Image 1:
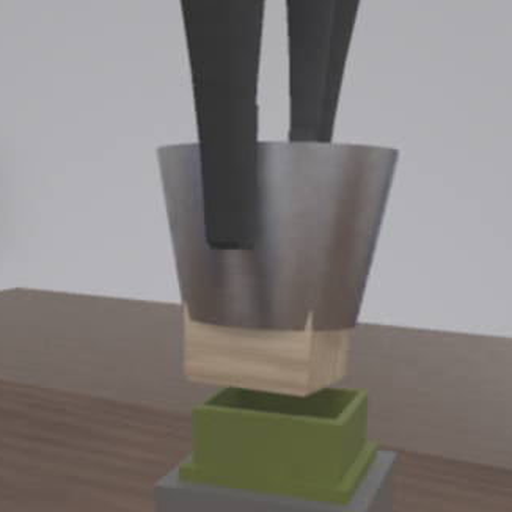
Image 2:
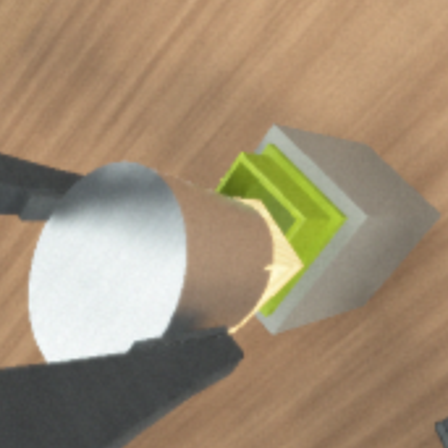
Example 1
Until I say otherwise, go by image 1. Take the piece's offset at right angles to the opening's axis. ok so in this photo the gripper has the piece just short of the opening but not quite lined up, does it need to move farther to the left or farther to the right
farther to the right

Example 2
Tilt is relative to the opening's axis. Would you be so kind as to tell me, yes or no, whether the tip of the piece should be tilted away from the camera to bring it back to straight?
Yes

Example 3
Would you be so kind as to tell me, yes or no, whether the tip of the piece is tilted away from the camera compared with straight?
No

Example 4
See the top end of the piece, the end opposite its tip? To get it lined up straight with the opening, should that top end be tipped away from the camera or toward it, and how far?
Toward the camera, 4 degrees.

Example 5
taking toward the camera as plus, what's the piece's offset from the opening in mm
+9.4 mm
